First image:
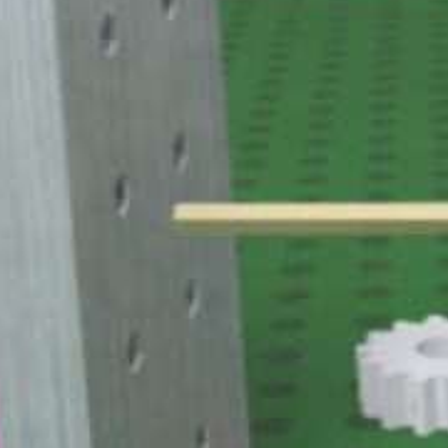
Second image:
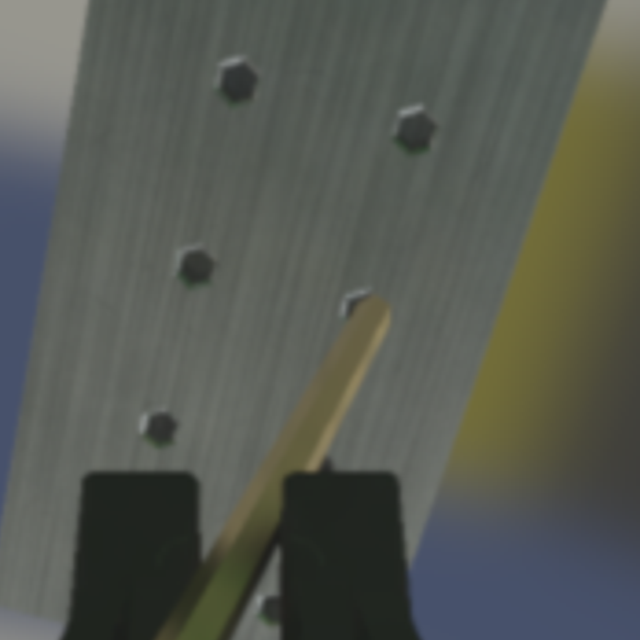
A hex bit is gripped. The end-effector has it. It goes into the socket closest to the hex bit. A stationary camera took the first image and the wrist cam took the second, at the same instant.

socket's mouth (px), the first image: (122, 195)
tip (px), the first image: (176, 218)
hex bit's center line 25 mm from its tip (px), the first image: (388, 218)
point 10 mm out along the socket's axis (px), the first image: (201, 197)
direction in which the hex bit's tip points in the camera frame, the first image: [-0.98, 0.03, 0.18]
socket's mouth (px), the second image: (362, 312)
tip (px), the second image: (374, 312)
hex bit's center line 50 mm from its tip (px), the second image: (276, 490)
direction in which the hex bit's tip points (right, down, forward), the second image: [0.23, -0.46, 0.86]
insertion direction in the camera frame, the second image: [0.10, -0.50, 0.86]
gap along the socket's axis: 7 mm
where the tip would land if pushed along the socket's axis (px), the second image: (375, 293)
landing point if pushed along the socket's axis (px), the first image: (121, 216)

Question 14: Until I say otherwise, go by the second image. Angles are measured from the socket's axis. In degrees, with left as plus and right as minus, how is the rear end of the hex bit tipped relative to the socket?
+7°

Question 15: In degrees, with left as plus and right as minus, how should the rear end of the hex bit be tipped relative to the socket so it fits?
-7°

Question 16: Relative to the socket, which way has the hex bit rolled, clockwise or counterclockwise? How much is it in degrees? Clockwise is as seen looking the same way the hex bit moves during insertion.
counterclockwise, 14°

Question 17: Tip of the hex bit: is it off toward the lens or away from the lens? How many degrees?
Away from the lens, 2°

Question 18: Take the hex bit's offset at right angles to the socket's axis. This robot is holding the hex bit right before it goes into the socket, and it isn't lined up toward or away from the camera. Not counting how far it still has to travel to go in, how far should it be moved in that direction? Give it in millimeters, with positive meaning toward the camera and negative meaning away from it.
-2 mm

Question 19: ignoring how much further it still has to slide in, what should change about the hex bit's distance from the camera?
make it farther
